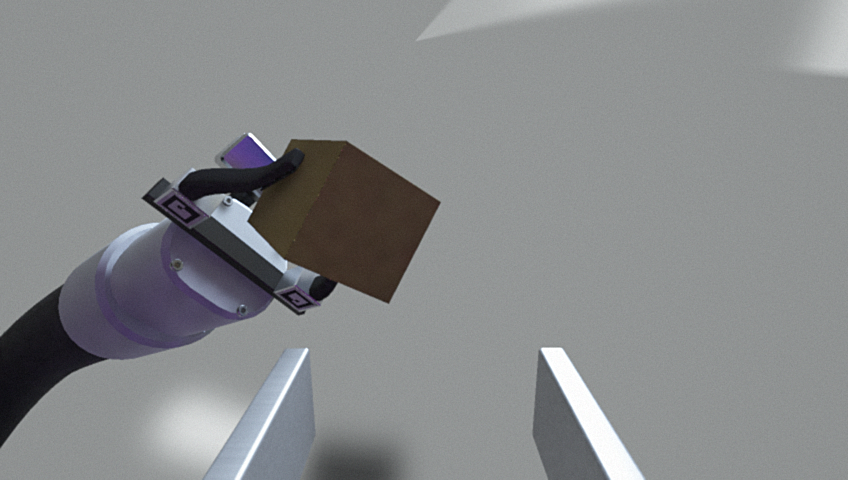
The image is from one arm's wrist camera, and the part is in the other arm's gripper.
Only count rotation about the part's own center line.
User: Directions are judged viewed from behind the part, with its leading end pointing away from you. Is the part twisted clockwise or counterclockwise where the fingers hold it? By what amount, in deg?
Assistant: clockwise, 16°
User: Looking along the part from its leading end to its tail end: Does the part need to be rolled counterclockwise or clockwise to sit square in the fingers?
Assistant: clockwise
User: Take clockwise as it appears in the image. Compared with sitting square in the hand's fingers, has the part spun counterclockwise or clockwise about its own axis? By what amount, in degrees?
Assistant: counterclockwise, 16°
